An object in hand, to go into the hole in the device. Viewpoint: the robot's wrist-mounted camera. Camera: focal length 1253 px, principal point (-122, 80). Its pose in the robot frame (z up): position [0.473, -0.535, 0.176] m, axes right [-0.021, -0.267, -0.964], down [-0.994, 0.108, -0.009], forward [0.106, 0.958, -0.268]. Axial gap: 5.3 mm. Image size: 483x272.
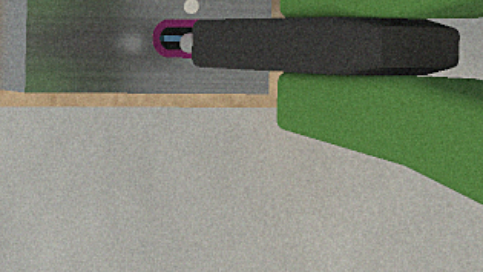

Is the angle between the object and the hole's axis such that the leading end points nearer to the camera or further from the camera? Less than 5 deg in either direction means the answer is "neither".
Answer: neither
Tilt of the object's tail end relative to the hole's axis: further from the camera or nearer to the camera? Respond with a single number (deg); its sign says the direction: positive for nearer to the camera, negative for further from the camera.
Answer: 0
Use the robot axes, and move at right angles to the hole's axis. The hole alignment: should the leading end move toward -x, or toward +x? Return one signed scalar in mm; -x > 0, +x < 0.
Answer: -0.6
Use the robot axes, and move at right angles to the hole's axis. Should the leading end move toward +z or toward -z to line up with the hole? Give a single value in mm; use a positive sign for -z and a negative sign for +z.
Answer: 0.4
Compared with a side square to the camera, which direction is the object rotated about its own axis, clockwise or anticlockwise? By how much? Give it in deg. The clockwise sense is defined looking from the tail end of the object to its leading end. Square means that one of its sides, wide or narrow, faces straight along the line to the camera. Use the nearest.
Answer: 0 deg
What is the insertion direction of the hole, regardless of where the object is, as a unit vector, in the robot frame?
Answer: [0.15, 0.99, 0.00]
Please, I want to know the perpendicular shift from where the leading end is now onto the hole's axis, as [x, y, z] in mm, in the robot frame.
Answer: [0.6, -0.1, -0.4]
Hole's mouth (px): (189, 38)
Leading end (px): (207, 43)
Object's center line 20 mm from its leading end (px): (300, 45)
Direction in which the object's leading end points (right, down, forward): [-0.27, -0.04, 0.96]
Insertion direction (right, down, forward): [-0.27, -0.04, 0.96]
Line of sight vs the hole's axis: 29 deg
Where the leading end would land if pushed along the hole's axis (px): (186, 43)
